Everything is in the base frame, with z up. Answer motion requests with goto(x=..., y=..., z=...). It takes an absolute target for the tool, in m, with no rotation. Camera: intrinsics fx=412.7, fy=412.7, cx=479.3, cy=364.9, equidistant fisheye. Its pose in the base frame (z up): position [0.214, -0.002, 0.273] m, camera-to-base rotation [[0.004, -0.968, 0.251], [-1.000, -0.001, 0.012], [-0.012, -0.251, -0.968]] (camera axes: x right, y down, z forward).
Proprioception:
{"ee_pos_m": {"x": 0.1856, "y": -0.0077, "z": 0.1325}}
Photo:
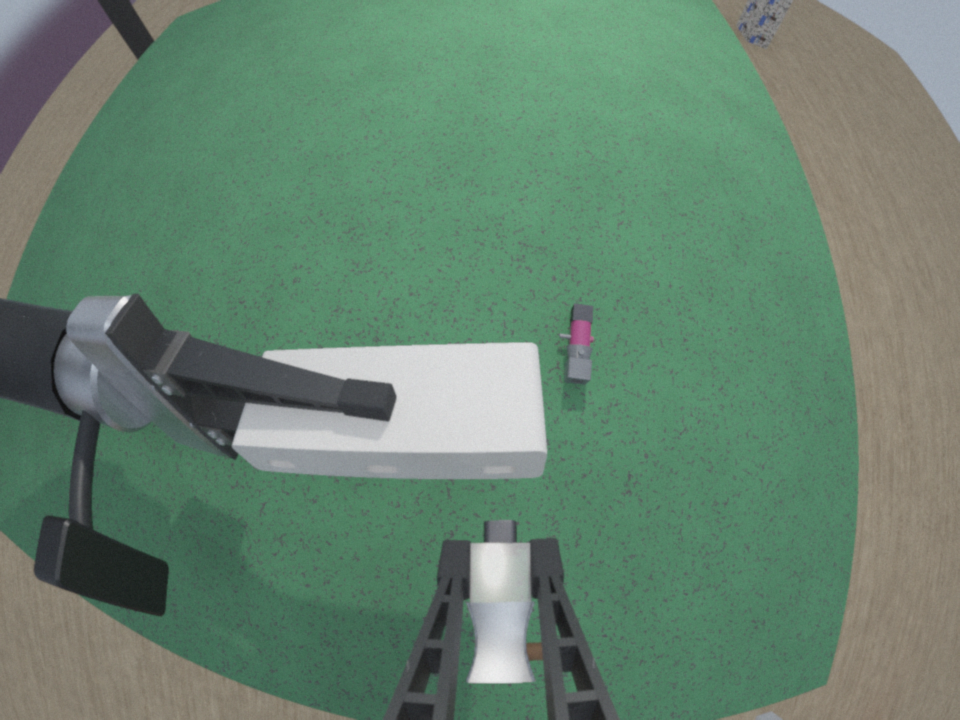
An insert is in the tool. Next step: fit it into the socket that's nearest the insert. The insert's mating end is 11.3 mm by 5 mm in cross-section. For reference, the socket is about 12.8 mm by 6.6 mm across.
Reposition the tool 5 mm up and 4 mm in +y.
goto(x=0.1856, y=-0.0037, z=0.1375)
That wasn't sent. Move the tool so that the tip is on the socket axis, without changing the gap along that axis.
goto(x=0.1855, y=-0.0076, z=0.1323)
